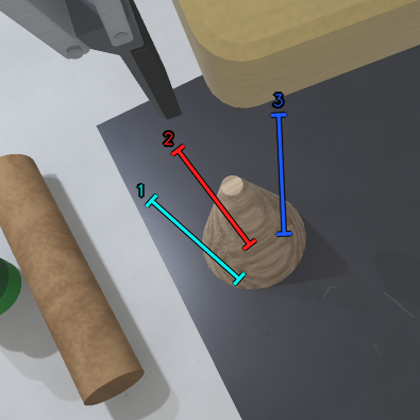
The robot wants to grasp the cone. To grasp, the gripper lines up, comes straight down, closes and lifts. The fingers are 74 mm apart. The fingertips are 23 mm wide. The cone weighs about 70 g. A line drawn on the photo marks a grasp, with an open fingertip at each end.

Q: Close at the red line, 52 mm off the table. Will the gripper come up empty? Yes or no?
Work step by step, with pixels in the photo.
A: Open fingertips: (177, 150) and (249, 244)
Way in: clear.
The fingers overlap it by 31 mm from their tips.
Width at the pads: 31 mm
Once gripped, the pads press on it about 20° from head-on.
Weight: about 70 g
Center of mass: (248, 225), 6 mm horizontally from the middle of where it's gripped
The pads can hold that.
Answer: No
